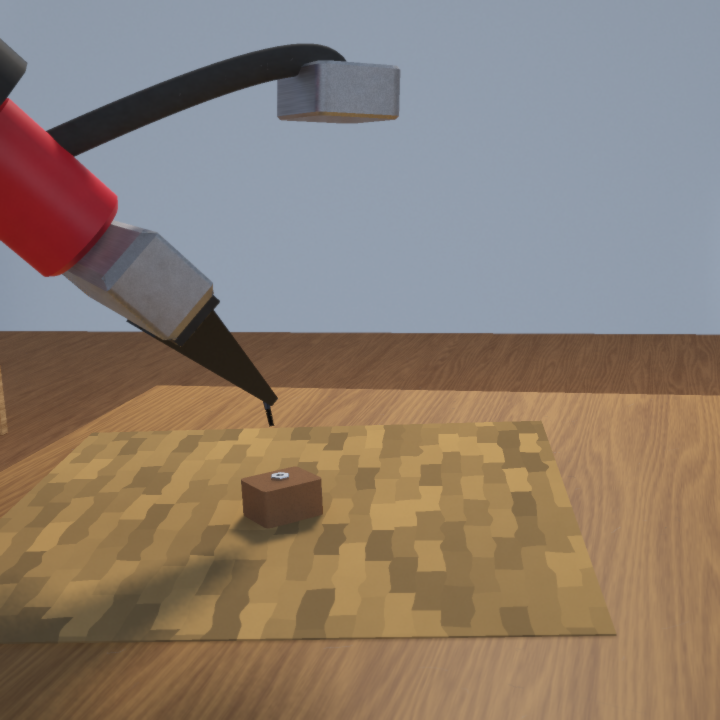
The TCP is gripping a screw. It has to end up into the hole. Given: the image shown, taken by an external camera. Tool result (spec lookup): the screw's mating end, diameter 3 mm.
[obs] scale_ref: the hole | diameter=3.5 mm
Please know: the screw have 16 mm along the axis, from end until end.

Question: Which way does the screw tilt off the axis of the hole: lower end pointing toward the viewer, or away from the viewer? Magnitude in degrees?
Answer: Unclear from this view: somewhere between 34 degrees toward and 0 degrees. A closer look or another angle would help.

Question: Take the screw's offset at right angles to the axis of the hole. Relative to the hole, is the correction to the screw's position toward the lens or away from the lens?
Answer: Toward the lens

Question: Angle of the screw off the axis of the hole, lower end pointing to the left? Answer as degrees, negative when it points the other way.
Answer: -10

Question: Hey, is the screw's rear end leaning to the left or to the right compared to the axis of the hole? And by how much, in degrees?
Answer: 10 degrees left

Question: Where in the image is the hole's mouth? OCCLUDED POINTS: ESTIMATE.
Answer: [279, 474]

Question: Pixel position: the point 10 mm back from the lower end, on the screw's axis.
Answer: [266, 404]

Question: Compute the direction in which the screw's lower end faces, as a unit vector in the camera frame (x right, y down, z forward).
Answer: [0.24, 0.97, -0.09]

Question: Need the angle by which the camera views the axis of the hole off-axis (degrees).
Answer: 72

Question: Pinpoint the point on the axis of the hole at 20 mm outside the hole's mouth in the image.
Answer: [277, 432]

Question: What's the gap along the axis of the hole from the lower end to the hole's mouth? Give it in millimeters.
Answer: 21.8 mm

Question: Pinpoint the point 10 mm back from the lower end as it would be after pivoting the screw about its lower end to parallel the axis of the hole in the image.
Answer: [270, 404]

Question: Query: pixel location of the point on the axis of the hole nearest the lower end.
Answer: [277, 428]

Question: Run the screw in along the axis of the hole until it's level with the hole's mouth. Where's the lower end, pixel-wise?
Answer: [274, 471]
